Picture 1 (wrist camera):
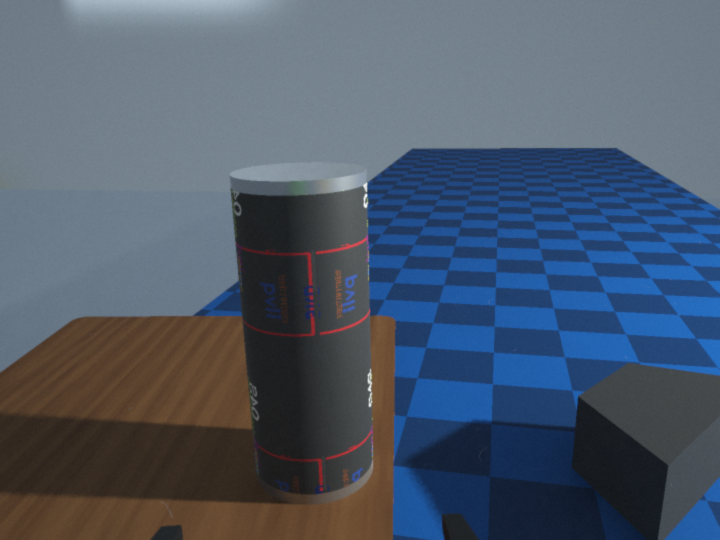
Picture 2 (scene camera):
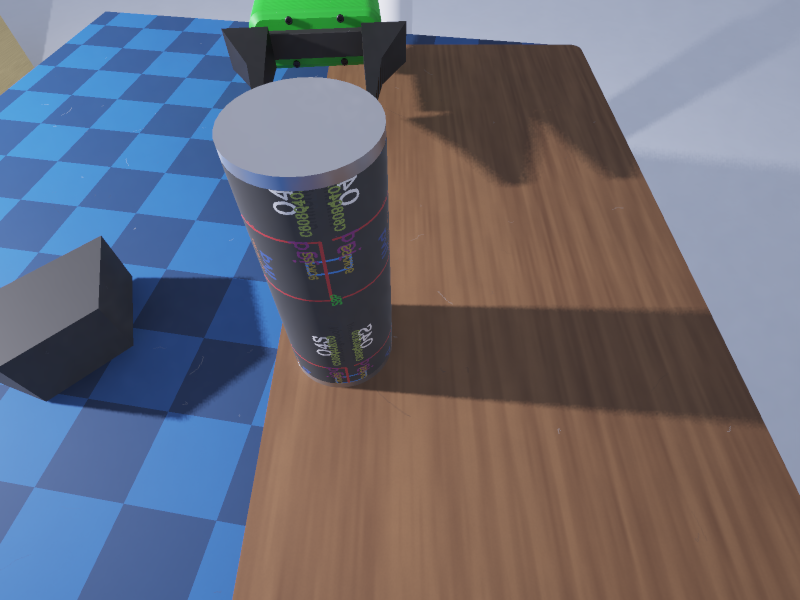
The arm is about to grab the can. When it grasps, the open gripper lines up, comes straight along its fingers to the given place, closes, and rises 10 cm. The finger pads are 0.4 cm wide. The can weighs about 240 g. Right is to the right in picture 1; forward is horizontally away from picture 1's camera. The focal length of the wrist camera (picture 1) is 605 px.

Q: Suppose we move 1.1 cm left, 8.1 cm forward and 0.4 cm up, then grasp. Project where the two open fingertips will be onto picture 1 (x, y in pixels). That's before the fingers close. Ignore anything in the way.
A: (213, 364) and (382, 357)

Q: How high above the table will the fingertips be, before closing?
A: 7.1 cm

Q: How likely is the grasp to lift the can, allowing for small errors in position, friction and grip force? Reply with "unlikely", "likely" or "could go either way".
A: unlikely

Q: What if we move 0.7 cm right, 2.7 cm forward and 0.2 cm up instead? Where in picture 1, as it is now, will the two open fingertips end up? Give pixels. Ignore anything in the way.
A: (235, 456) and (455, 447)

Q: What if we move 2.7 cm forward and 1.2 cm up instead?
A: (205, 423) and (429, 415)

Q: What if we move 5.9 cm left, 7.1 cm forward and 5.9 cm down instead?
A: (96, 530) and (258, 523)

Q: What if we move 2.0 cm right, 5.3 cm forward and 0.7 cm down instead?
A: (292, 430) and (481, 423)
